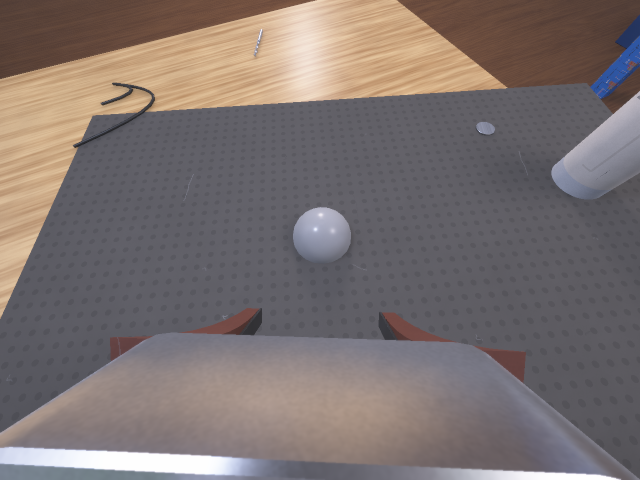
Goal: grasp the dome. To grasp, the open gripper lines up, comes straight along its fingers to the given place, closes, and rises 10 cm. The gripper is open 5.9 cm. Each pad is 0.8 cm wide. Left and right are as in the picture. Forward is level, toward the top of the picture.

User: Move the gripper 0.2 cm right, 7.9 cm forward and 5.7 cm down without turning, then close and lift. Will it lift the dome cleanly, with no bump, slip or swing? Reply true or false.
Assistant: false

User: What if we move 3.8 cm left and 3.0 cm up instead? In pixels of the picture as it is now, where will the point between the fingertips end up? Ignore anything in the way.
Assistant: (224, 304)
